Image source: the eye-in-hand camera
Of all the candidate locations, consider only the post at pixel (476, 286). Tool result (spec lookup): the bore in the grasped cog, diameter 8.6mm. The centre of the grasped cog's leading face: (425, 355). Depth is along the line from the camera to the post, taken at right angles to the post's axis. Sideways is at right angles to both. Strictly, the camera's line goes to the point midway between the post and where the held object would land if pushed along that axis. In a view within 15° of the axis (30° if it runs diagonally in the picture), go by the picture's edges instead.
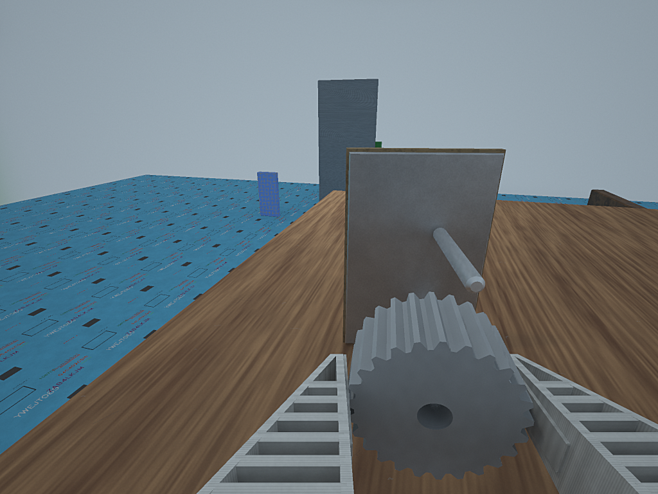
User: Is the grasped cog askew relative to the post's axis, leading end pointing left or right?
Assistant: right
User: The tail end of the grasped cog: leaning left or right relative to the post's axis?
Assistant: left
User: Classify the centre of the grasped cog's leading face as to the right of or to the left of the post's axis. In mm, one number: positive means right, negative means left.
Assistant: -25.7
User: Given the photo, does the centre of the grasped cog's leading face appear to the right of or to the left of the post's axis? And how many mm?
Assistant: 25.7 mm left
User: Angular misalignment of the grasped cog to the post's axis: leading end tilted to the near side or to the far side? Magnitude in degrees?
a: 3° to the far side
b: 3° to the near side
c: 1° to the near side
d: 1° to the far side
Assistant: a
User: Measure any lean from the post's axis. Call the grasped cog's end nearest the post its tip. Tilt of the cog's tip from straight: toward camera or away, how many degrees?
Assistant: Away, 3°
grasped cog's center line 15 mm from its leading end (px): (431, 392)
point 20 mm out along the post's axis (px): (495, 314)
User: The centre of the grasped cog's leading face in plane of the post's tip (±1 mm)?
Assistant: no
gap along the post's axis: 36.4 mm
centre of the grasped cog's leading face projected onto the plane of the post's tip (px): (408, 296)
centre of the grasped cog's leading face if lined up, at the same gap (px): (517, 345)
